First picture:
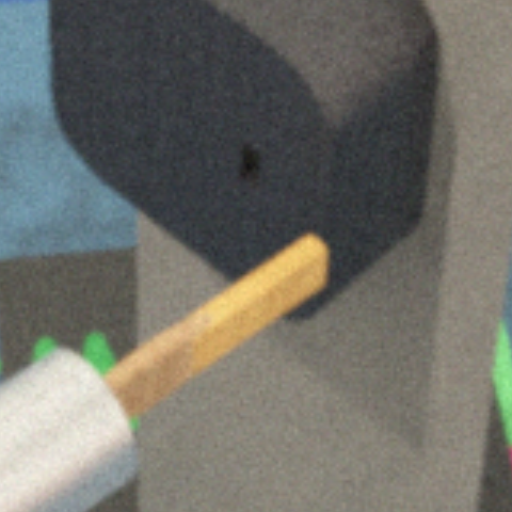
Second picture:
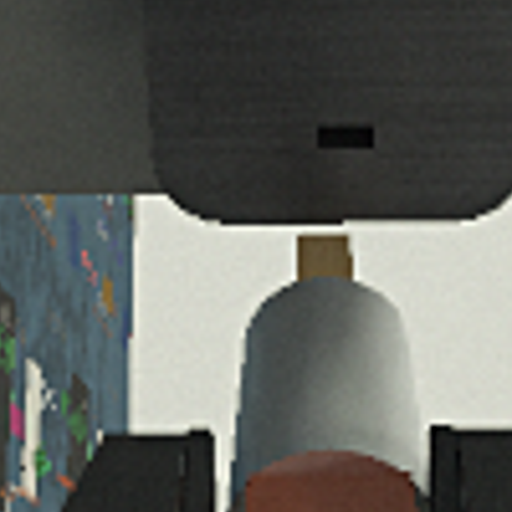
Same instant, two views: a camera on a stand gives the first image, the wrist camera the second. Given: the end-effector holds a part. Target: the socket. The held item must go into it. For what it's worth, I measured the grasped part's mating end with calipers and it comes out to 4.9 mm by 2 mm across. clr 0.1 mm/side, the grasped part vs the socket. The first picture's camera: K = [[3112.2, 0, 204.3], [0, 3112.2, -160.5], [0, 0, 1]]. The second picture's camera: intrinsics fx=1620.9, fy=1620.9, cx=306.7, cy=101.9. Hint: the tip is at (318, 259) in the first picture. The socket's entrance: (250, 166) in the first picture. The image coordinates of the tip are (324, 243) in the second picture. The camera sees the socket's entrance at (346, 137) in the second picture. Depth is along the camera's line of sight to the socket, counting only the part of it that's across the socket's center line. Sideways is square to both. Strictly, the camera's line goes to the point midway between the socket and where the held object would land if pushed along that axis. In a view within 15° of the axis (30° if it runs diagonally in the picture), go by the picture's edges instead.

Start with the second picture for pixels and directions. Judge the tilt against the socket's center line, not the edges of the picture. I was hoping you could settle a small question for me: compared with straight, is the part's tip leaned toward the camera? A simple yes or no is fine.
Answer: No
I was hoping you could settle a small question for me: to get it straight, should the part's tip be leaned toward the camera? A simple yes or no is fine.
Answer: Yes
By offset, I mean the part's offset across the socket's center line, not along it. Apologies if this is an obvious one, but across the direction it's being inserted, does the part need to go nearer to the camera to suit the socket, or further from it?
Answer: nearer
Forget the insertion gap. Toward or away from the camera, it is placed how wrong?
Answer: Too far away from the camera
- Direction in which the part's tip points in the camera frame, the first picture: [0.76, -0.45, 0.47]
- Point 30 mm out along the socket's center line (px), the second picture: (354, 281)
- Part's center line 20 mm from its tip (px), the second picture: (325, 324)
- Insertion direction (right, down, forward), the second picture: [0.00, -0.34, 0.94]
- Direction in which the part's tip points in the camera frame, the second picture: [0.00, -0.25, 0.97]
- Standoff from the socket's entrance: 2.0 mm
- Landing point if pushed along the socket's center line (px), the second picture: (324, 234)
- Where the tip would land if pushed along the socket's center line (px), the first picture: (334, 245)
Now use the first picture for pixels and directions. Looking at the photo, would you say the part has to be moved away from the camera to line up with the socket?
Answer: Yes
